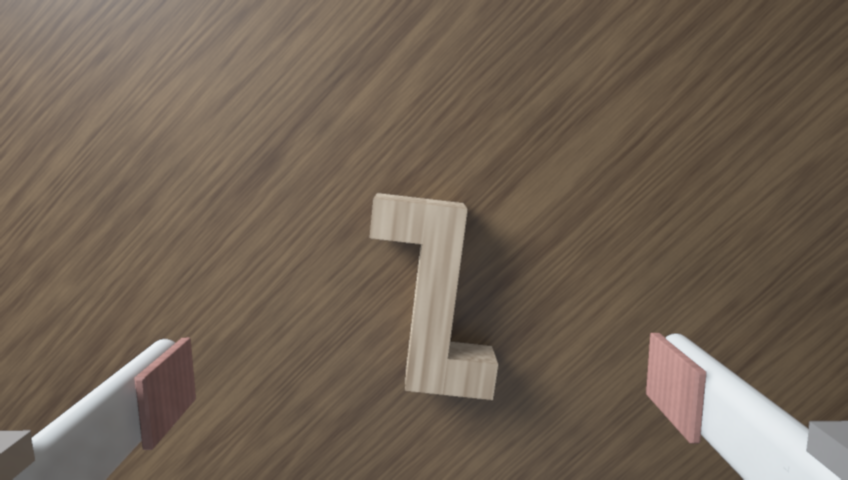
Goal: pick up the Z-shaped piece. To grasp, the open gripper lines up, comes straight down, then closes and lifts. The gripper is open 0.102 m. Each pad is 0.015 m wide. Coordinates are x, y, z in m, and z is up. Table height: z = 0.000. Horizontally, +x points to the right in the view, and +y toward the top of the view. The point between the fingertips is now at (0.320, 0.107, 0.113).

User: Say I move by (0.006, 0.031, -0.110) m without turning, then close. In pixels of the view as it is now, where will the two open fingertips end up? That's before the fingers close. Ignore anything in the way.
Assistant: (310, 186) and (558, 184)

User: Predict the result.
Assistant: It slips out as the fingers close.

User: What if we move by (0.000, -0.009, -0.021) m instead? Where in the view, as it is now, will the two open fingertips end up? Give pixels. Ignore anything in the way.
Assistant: (229, 366) and (612, 362)

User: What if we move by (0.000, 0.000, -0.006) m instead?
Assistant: (204, 357) and (637, 353)

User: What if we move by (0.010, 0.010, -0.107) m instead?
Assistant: (320, 238) and (566, 236)

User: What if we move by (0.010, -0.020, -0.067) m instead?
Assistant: (304, 343) and (594, 340)

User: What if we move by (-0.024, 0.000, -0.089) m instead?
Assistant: (225, 273) and (491, 270)
